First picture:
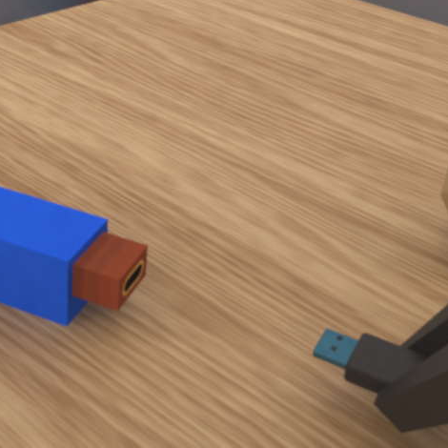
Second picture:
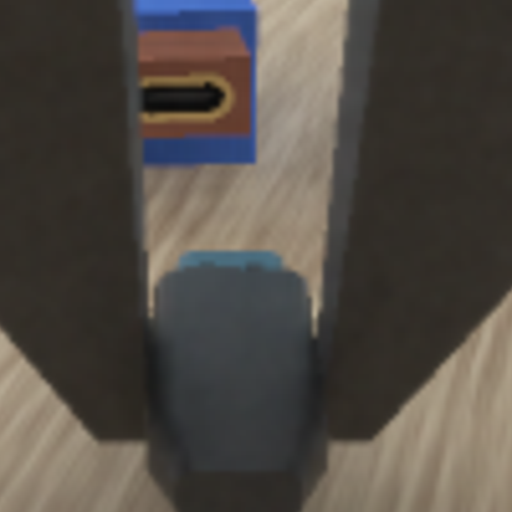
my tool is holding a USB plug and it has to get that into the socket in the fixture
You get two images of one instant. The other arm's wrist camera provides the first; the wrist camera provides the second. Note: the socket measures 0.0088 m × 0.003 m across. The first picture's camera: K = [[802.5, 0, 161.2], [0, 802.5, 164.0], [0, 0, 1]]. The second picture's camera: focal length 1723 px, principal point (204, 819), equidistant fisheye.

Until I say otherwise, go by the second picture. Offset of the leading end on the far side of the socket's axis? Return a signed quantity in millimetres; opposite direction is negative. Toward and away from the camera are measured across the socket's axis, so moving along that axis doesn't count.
1
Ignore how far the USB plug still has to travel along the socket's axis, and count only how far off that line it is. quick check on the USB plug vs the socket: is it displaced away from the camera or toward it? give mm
away from the camera, 1 mm
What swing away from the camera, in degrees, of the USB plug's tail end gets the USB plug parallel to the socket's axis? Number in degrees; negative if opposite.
2
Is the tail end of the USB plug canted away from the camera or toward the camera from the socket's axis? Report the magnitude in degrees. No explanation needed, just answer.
toward, 2 degrees
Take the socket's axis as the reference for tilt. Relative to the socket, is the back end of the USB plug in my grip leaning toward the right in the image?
No
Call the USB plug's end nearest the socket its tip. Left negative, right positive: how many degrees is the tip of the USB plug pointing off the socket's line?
6°
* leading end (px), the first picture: (319, 341)
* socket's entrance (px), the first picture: (133, 277)
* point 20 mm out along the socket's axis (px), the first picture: (220, 305)
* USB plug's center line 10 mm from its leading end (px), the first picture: (368, 361)
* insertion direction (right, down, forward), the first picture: [-0.91, -0.25, 0.32]
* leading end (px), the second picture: (230, 264)
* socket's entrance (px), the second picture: (179, 98)
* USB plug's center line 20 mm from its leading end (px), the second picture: (234, 378)
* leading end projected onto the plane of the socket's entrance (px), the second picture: (180, 106)
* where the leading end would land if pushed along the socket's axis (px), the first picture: (133, 280)
